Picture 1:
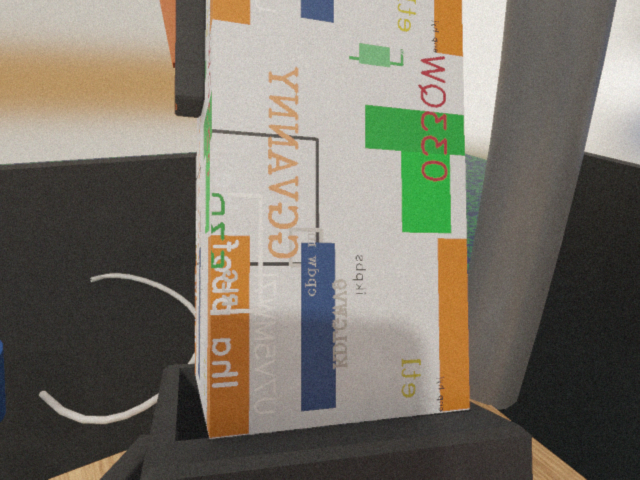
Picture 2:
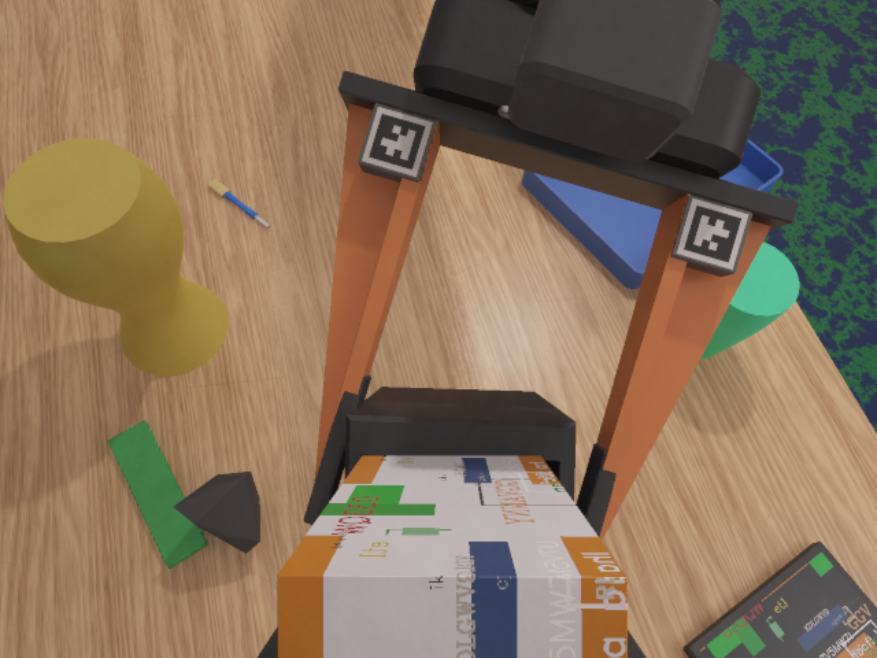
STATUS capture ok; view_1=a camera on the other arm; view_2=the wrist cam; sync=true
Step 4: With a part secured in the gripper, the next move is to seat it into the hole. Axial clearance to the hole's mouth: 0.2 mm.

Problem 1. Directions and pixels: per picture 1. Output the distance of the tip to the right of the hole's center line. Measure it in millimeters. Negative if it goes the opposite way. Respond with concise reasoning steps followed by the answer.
Tip at (311, 388), hole at (300, 385)
Gap along the axis ≈ 0.2 mm
Pushed straight in, it lands at (311, 389)
Its miss has a component of 10.9 px to the right
Scale that way ≈ 4.88 px/mm
Offset = 10.9 / 4.88 = 2.2 mm
=> 2.2

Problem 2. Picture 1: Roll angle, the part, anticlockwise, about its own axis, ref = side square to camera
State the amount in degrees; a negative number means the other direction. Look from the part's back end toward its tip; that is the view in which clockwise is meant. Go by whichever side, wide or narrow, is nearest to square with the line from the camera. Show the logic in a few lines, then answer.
Across its tip, its midline runs from (200, 398) to (408, 379)
Square to the camera, that would run from (203, 389) to (419, 387)
So it's rolled about 17° anticlockwise
=> 17

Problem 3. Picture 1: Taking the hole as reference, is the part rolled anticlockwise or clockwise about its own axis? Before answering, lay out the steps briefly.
Across its tip, its midline runs from (200, 398) to (408, 379)
Matched to the hole, that would run from (200, 397) to (409, 380)
So it's rolled about 2° anticlockwise
=> anticlockwise

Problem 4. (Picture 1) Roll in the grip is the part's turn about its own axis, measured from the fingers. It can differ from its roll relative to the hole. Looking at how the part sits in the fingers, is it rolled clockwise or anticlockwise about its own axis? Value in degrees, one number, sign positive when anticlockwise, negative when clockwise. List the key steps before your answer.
Across its tip, its midline runs from (200, 398) to (408, 379)
Square in the fingers, that would run from (200, 398) to (408, 379)
So it's rolled about 0°
=> 0

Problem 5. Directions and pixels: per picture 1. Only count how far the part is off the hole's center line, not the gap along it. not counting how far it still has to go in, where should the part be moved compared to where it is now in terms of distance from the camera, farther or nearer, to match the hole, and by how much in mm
farther, 2.6 mm
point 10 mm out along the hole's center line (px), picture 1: (300, 337)
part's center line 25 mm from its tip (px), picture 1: (311, 264)
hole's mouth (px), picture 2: (457, 557)
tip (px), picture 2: (451, 544)
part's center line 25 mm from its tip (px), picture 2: (451, 584)
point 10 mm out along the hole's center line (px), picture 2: (457, 572)
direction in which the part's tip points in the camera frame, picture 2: [0.02, 0.00, 1.00]
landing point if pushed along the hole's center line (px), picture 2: (451, 544)

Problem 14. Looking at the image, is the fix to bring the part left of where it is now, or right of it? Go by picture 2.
The fix is to bring it right.

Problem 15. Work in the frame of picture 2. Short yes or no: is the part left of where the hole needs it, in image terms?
Yes
